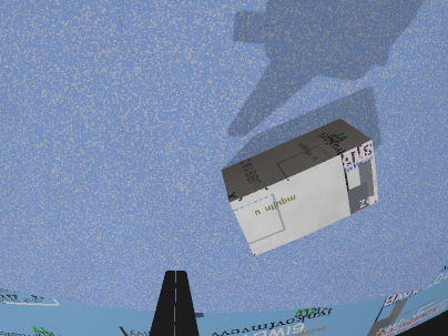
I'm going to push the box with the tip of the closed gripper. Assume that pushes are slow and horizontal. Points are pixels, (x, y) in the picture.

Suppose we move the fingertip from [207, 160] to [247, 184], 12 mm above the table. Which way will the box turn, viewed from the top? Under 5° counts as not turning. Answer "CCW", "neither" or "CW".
CCW
